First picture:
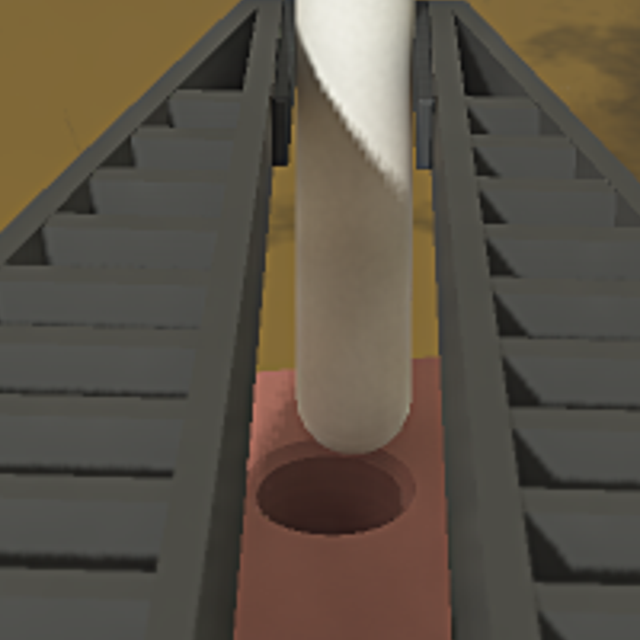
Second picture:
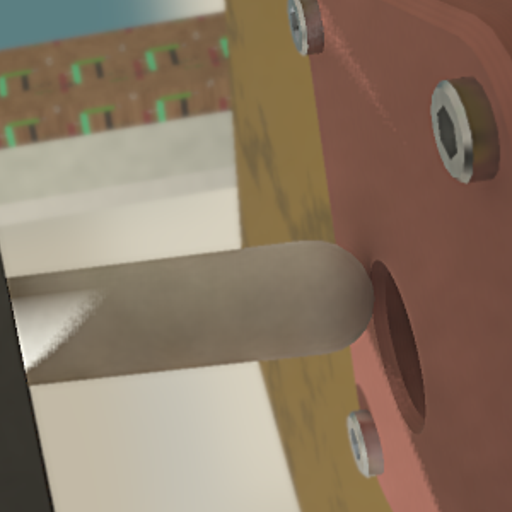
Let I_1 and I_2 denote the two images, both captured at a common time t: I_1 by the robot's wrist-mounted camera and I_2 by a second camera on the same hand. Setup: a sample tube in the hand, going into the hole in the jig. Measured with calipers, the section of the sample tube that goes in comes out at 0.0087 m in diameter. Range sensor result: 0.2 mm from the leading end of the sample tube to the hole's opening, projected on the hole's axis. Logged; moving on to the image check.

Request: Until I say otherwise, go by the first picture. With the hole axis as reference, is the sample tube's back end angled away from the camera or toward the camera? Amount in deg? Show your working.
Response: Tip at (353,447)
30 mm back along its center line: (354,63)
If it were straight, that would be at (361,76)
The difference has a component of 14.3 px away from the camera
At about 5.22 px/mm, that's 14.3 / 5.22 = 2.7 mm
Its back end leans asin(2.7 / 30) = 5° that way, so its tip points toward the camera
Final answer: 5 degrees away
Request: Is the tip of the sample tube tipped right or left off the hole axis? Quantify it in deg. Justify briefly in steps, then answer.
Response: Tip at (353,447)
30 mm back along its center line: (354,63)
If it were straight, that would be at (361,76)
The difference has a component of 6.8 px left
At about 13.62 px/mm, that's 6.8 / 13.62 = 0.5 mm
Its back end leans asin(0.5 / 30) = 1° that way, so its tip points right
Final answer: 1 degree right
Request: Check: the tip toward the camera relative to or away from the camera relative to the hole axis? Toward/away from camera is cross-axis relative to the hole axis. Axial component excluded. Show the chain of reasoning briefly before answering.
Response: The first picture: tip at (353,447), hole at (330,485)
The second picture: tip at (371,290), hole at (396,345)
Let g be the gap along the axis, d the offset away from the first picture's camera, and s the offset to the right in the first picture
s ≈ 1.7 mm
In the first picture it looks 2.8 mm out along the axis: 0.85 g + 0.53 d = 2.8
In the second picture it looks -4.3 mm across the axis (down is positive): -0.62 d - 0.78 s = -4.3
Solving: g = 0.3 mm, d = 4.8 mm
Final answer: away
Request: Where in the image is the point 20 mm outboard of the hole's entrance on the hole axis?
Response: (334,235)
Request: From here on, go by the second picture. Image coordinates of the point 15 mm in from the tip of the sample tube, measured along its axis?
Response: (177,312)
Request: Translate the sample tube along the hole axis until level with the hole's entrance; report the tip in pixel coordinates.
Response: (374,289)
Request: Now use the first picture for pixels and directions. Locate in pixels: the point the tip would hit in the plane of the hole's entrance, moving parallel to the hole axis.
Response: (353,450)
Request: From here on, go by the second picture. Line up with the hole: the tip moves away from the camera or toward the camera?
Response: toward
